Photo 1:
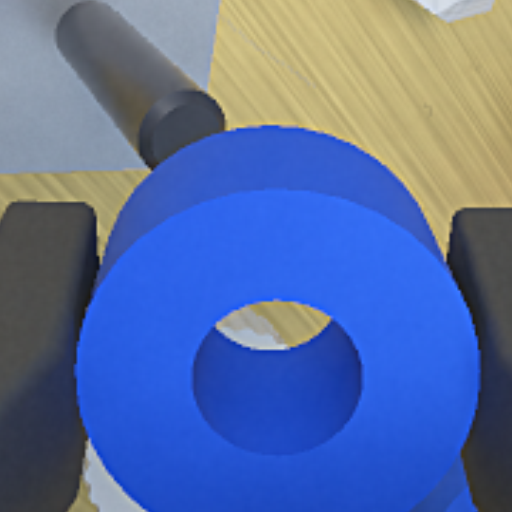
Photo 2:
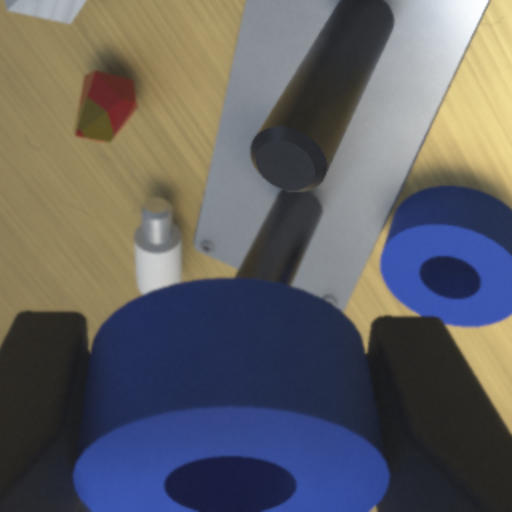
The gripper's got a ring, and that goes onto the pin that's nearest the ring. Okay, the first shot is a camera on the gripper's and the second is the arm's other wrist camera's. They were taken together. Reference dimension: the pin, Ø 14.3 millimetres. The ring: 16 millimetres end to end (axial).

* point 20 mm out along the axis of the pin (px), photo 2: x=243, y=241
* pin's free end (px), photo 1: x=186, y=138
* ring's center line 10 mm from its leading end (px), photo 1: x=274, y=339
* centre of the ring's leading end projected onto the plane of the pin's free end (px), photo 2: x=315, y=176
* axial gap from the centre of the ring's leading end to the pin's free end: 41 mm
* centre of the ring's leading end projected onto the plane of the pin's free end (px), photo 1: x=151, y=140
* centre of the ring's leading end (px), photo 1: x=270, y=285
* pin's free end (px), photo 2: x=284, y=165
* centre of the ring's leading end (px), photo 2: x=226, y=361
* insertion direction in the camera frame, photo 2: [0.41, -0.55, 0.73]
